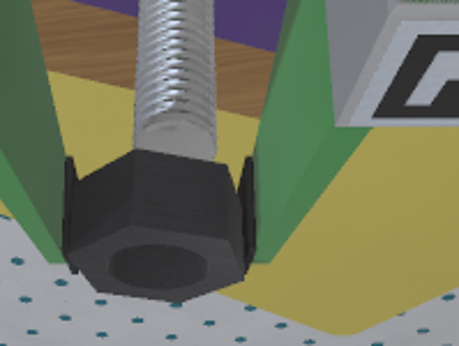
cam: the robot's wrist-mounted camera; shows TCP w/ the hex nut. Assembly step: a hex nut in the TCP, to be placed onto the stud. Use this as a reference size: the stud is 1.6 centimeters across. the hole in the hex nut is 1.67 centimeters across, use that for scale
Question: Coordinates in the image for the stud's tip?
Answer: (174, 152)

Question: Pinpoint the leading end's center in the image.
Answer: (160, 195)

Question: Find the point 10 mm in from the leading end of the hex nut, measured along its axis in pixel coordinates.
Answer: (158, 248)

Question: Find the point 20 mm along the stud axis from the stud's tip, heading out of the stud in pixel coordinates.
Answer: (174, 245)

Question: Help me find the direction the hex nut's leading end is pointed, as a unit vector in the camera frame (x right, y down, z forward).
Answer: [0.03, -0.88, 0.47]

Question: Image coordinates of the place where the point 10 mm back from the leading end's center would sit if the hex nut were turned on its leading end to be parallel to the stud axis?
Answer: (159, 245)

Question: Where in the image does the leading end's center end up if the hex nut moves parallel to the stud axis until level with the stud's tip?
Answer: (161, 137)

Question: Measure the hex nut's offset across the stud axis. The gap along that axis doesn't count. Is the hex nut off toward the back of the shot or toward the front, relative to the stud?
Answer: Toward the front

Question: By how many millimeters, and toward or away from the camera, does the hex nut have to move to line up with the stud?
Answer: 4.1 mm away from the camera.

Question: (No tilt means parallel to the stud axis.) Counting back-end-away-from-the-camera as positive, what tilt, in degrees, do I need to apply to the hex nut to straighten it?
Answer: -4.8 degrees

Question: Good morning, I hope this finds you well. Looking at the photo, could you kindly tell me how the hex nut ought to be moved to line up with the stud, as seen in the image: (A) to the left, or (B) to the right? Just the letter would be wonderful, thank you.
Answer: B

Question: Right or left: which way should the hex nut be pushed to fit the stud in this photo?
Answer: It should be pushed to the right.
